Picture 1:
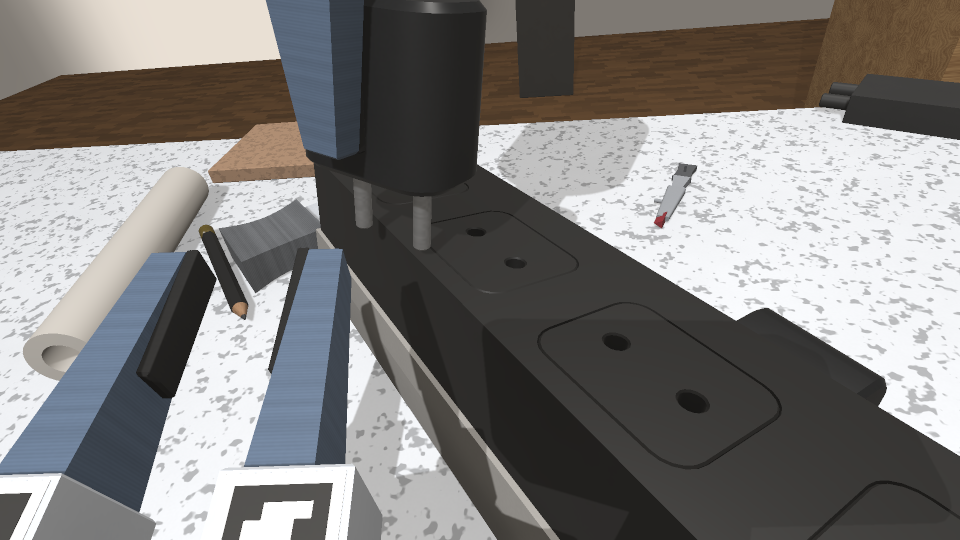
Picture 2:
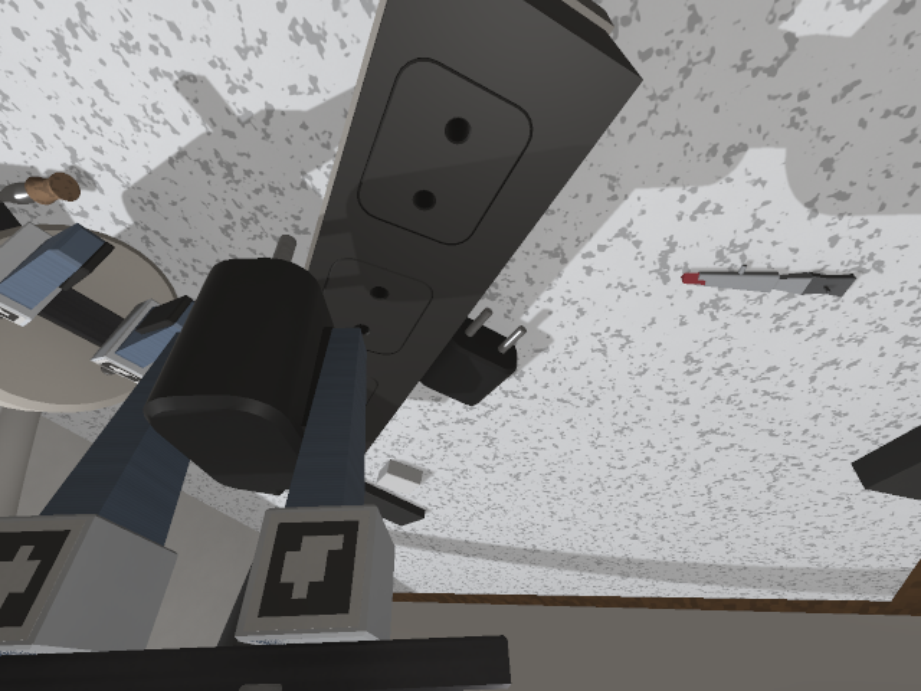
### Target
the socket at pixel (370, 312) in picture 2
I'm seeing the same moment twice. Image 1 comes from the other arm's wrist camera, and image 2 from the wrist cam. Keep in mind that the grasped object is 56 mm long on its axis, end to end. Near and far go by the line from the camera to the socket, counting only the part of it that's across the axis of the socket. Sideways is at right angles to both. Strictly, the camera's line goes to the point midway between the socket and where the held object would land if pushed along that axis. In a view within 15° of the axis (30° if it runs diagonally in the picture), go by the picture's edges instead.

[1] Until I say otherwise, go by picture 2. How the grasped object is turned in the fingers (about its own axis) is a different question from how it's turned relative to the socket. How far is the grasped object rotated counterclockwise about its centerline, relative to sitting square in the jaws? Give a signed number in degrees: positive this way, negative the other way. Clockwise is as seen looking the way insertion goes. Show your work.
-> Across its tip, its midline runs from [291, 267] to [306, 267]
Square in the fingers, that would run from [291, 267] to [306, 267]
So it's rolled about 0°
Answer: 0

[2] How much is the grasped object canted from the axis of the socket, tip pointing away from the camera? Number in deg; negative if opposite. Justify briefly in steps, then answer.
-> Tip at [299, 267]
50 mm back along its center line: [250, 430]
If it were straight, that would be at [249, 429]
The difference has a component of 0.6 px away from the camera
At about 2.18 px/mm, that's 0.6 / 2.18 = 0.3 mm
Its tail end leans asin(0.3 / 50) = 0° that way
Answer: 0

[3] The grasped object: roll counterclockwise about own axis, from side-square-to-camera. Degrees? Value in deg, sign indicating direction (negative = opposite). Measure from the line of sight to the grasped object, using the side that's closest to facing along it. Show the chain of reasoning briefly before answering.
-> Across its tip, its midline runs from [291, 267] to [306, 267]
Square to the camera, that would run from [291, 265] to [306, 270]
So it's rolled about 27° counterclockwise
Answer: 27

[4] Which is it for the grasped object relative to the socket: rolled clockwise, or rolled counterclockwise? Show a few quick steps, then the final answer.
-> Across its tip, its midline runs from [291, 267] to [306, 267]
Matched to the socket, that would run from [291, 265] to [306, 270]
So it's rolled about 26° counterclockwise
Answer: Counterclockwise

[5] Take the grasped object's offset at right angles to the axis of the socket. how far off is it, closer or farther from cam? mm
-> closer, 14.7 mm

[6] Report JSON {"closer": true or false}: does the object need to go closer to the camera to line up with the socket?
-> {"closer": false}

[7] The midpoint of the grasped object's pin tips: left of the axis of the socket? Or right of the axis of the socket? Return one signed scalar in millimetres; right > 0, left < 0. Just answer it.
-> -22.5

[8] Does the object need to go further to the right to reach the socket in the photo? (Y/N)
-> Y

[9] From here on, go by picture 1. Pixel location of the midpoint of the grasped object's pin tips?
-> [392, 236]

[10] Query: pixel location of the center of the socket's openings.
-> [494, 246]

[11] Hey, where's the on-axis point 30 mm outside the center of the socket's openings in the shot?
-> [504, 135]

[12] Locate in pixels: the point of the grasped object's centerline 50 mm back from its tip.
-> [387, 23]

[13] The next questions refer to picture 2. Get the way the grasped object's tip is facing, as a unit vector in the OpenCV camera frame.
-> [-0.03, -0.78, 0.62]

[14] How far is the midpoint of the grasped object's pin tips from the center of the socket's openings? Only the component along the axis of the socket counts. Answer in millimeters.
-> 2.7 mm

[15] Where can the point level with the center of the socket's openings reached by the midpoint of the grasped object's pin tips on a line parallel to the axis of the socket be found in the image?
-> [300, 261]

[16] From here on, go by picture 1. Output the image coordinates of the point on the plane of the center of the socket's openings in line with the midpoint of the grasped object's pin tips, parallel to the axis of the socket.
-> [392, 245]
